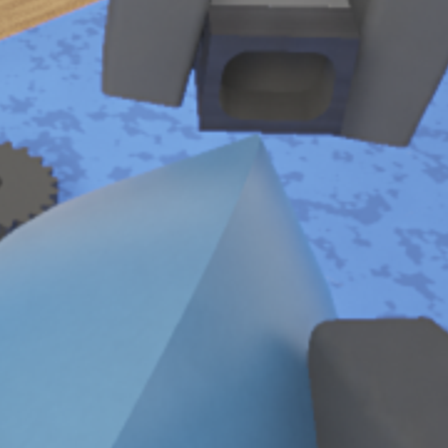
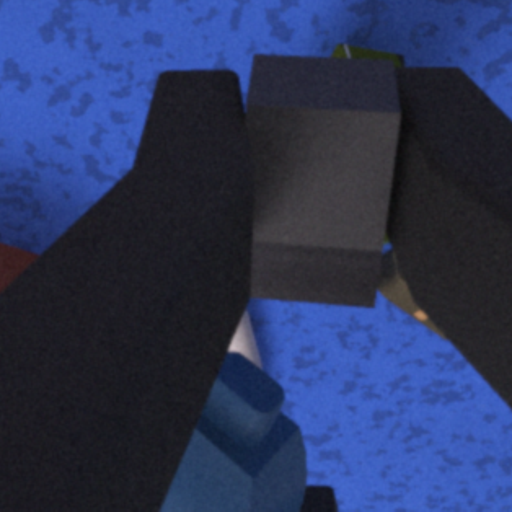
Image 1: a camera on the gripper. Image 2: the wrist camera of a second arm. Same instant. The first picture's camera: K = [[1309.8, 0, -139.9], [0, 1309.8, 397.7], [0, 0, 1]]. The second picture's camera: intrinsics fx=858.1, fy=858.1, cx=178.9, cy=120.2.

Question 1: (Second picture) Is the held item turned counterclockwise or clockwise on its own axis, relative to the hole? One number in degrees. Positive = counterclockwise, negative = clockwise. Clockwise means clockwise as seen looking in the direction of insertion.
30.7
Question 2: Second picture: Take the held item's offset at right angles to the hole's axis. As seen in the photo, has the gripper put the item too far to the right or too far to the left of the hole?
It has put it too far to the left.
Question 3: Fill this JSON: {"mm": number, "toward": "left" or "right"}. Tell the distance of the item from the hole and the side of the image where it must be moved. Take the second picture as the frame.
{"mm": 6.3, "toward": "right"}
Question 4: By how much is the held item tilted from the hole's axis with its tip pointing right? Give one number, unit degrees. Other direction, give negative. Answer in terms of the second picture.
15.7
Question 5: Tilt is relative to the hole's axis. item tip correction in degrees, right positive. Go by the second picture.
-15.7
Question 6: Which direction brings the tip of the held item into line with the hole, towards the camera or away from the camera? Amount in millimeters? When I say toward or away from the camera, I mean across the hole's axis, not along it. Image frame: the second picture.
0.4 mm towards
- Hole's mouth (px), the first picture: (276, 86)
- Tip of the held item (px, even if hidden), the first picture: (221, 178)
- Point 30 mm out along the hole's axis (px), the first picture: (307, 243)
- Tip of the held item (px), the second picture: (248, 380)
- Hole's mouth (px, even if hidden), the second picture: (308, 270)
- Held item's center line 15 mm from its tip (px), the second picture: (215, 452)
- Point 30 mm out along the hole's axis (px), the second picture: (294, 446)
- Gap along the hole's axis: 19.0 mm
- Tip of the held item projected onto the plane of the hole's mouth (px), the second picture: (252, 263)
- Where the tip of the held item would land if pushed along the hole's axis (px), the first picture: (212, 87)
